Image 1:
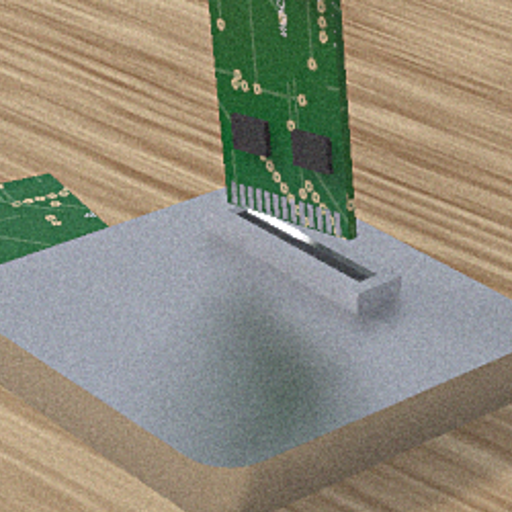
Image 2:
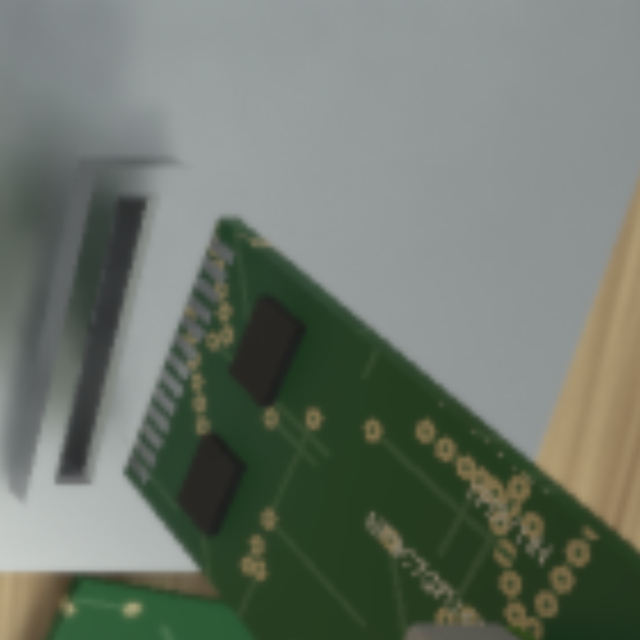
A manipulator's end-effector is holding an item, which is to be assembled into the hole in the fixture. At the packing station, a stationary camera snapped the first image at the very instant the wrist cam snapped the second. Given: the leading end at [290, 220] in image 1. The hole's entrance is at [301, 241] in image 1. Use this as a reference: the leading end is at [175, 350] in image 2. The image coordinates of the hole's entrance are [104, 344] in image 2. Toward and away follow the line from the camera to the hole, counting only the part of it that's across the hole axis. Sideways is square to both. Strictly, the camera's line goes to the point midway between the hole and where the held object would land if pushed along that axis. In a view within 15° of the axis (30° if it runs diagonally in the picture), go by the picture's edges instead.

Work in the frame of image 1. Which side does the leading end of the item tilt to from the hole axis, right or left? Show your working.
Leading end at [290, 220]
30 mm back along its center line: [274, 25]
If it were straight, that would be at [296, 33]
The difference has a component of 22.7 px left
At about 6.86 px/mm, that's 22.7 / 6.86 = 3.3 mm
Its tail end leans asin(3.3 / 30) = 6° that way, so its leading end points right
Answer: right
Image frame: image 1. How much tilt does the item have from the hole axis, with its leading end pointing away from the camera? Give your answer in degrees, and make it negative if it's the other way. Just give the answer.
-7
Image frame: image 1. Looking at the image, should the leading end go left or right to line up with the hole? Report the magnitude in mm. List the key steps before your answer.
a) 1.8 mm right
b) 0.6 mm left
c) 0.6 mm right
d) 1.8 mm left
Leading end at [290, 220], hole at [301, 241]
Gap along the axis ≈ 5.3 mm
Pushed straight in, it lands at [289, 251]
Its miss has a component of 11.4 px left
Scale that way ≈ 6.48 px/mm
Offset = 11.4 / 6.48 = 1.8 mm
Answer: a
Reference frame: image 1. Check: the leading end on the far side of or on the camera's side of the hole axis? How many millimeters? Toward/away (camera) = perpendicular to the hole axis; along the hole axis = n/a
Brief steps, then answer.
Image 1: leading end at [290, 220], hole at [301, 241]
Image 2: leading end at [175, 350], hole at [104, 344]
Let g be the gap along the axis, d the offset away from image 1's camera, and s the offset to the right in image 1
s ≈ -1.8 mm
In image 1 it looks 3.1 mm out along the axis: 0.89 g + 0.45 d = 3.1
In image 2 it looks -3.3 mm across the axis (down is positive): 0.99 d - 0.14 s = -3.3
Solving: g = 5.3 mm, d = -3.6 mm
Answer: camera's side, 3.6 mm
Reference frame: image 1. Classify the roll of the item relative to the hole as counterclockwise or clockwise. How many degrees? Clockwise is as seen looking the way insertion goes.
0°
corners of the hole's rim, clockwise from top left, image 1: [234, 210], [246, 206], [371, 274], [359, 279]
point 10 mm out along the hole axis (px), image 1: [303, 182]
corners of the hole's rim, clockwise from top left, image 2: [124, 200], [151, 200], [86, 478], [61, 478]
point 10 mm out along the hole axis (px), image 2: [160, 384]
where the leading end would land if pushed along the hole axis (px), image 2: [146, 330]
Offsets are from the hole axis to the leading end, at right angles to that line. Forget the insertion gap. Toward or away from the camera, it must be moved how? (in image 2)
Toward the camera
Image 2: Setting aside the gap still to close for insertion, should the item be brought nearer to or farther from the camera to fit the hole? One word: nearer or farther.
nearer
